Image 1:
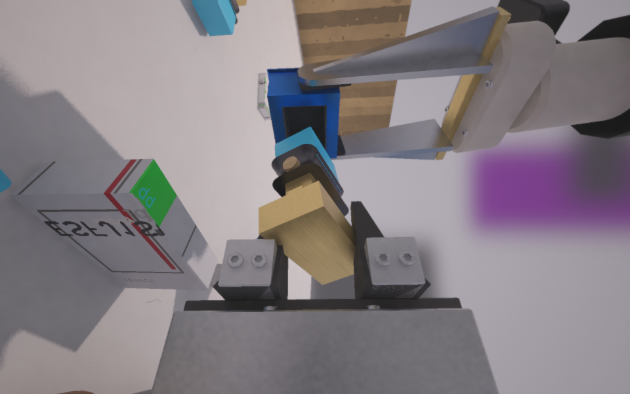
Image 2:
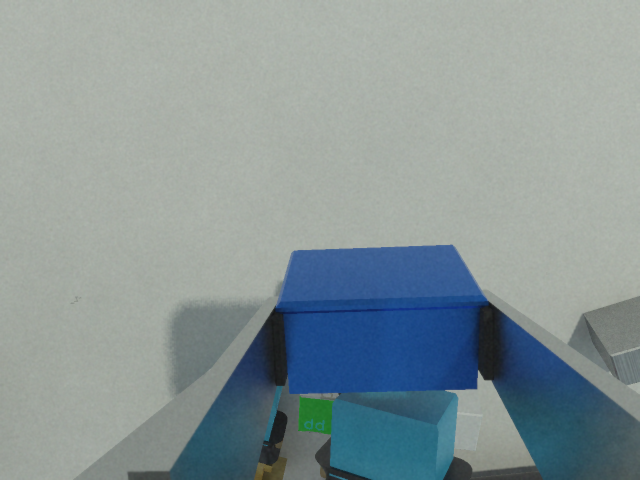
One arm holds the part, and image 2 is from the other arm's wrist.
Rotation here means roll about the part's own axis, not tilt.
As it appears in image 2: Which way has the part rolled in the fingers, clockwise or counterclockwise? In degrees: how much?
clockwise, 25 deg
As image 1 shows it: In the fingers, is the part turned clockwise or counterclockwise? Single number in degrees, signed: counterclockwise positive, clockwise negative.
25
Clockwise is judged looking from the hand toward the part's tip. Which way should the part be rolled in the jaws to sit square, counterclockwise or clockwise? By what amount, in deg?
clockwise, 25 deg
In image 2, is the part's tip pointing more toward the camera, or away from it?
toward
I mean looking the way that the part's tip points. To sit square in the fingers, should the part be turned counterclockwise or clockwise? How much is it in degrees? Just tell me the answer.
clockwise, 25 deg
